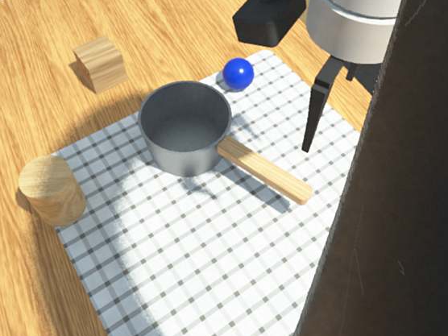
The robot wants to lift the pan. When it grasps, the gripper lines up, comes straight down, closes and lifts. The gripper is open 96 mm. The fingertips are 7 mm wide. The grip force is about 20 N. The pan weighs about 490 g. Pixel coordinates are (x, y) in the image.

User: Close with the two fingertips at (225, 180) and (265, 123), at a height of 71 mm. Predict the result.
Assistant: The fingers miss it, and close on air.
